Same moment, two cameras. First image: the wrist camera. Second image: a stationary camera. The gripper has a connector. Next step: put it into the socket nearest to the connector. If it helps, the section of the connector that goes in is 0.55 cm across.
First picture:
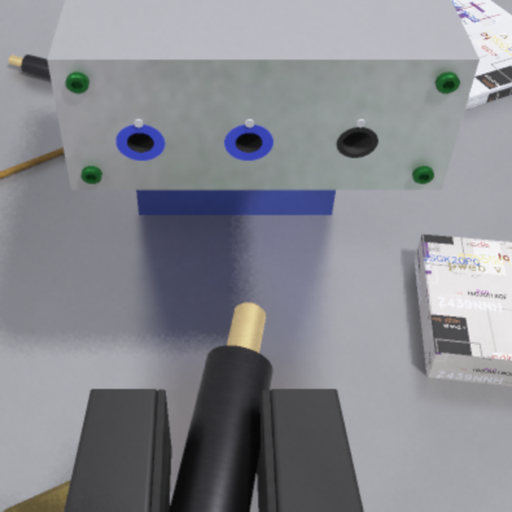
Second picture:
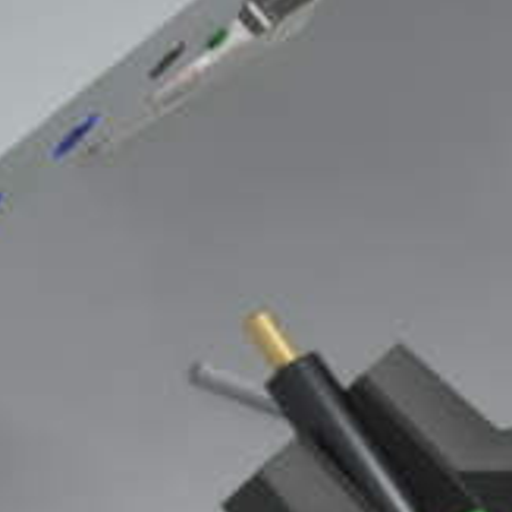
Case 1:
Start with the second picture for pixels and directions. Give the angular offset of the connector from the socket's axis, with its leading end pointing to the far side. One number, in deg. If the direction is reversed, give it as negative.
6

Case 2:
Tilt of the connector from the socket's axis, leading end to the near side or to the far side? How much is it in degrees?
6° to the far side

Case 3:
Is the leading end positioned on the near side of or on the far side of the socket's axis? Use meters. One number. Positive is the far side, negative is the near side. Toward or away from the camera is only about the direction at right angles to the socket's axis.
-0.0021

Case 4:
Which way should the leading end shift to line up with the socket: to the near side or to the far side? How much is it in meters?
0.0021 m to the far side

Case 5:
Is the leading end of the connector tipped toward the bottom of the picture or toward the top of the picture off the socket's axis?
Up
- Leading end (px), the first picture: [251, 309]
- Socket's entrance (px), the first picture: [248, 142]
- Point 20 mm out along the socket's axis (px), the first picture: [252, 209]
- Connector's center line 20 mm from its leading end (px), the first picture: [228, 417]
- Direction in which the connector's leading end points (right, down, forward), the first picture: [0.21, -0.63, 0.75]
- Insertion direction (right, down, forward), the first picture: [0.00, -0.65, 0.76]
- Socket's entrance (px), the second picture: [75, 135]
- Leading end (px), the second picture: [254, 316]
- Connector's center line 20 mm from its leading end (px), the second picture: [321, 413]
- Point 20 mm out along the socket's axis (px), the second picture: [154, 214]
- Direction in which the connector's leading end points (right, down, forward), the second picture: [-0.49, -0.78, 0.39]
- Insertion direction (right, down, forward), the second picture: [-0.66, -0.68, 0.32]
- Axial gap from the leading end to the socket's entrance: 0.0450 m
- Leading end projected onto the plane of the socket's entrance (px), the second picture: [71, 135]
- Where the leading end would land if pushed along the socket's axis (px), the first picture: [243, 137]

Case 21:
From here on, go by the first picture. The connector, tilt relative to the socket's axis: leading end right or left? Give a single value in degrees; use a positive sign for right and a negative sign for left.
12
